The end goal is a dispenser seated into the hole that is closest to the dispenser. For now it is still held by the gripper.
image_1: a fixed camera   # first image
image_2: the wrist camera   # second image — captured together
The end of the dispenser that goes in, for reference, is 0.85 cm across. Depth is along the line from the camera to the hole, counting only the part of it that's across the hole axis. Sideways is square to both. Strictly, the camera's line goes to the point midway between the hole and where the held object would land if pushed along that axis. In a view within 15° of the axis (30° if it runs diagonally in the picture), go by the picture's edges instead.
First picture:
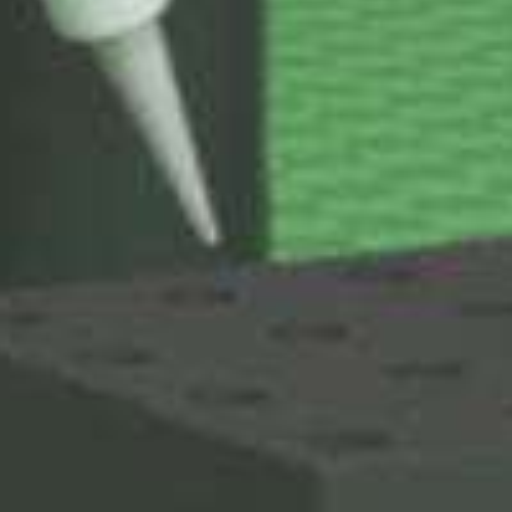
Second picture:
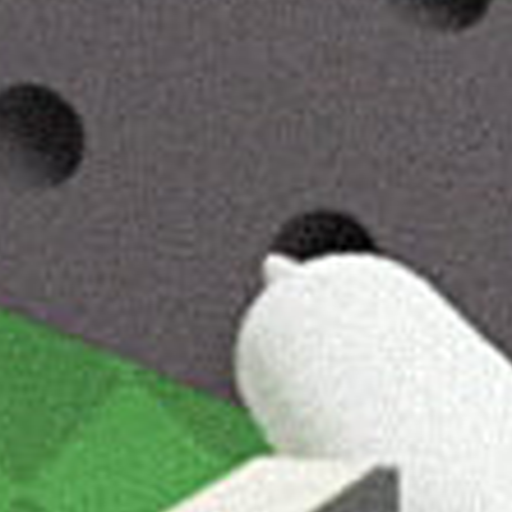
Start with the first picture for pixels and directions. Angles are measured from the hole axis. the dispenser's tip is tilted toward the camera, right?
no

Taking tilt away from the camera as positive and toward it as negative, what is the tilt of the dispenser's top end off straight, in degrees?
-22°

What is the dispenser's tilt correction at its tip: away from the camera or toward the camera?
The tip needs 22° toward the camera.

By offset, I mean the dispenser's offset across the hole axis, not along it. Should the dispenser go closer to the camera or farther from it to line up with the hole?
Closer

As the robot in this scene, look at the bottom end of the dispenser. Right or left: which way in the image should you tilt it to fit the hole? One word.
left

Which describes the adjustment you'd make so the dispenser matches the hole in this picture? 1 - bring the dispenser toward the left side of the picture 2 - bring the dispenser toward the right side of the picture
1

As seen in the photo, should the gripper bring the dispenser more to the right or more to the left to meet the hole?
It should bring it more to the left.
